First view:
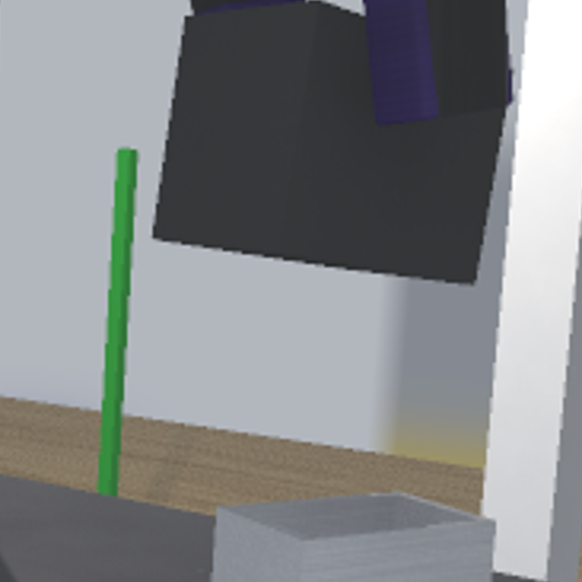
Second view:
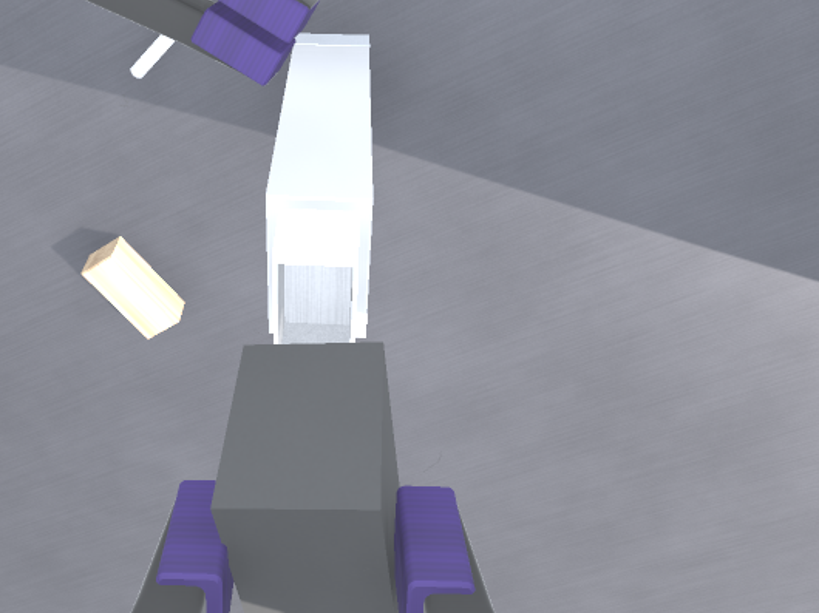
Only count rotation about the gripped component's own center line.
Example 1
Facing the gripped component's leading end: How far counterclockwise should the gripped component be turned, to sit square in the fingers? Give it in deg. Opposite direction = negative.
7.7

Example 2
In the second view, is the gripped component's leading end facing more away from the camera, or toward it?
away

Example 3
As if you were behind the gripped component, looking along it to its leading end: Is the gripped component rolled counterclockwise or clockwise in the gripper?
counterclockwise
